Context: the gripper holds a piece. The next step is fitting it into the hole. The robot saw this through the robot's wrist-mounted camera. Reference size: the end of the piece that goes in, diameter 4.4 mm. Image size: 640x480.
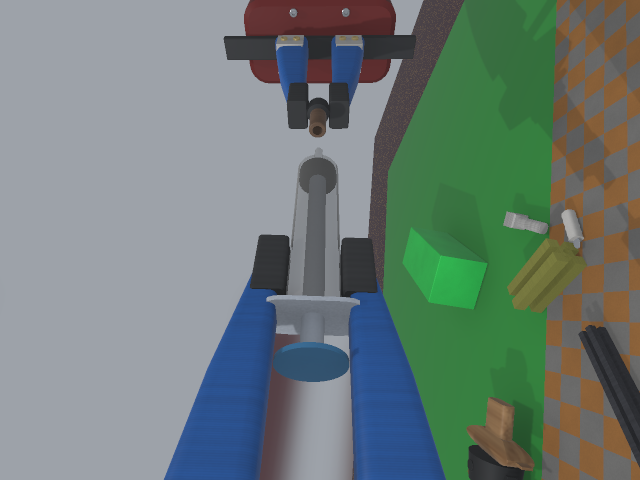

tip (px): (318, 150)
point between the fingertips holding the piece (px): (315, 251)
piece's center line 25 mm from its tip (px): (317, 184)
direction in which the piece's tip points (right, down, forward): [0.02, -0.72, 0.69]
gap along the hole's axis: 12.7 mm
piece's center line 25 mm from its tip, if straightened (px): (317, 184)
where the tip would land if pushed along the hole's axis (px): (319, 136)
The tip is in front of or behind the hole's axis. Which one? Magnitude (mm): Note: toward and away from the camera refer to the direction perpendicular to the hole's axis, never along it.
3.0 mm behind
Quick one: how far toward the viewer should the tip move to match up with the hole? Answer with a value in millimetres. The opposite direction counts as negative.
3.0
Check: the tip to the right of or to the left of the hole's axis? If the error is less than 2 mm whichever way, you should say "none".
none
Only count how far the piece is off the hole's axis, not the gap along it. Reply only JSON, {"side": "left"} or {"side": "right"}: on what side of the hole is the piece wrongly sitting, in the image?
{"side": "right"}
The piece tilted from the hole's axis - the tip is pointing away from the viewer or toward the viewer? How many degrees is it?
0 deg
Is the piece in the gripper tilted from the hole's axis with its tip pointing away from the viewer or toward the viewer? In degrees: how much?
0 deg
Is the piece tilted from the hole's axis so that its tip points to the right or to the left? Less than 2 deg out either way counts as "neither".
neither
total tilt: 0 deg
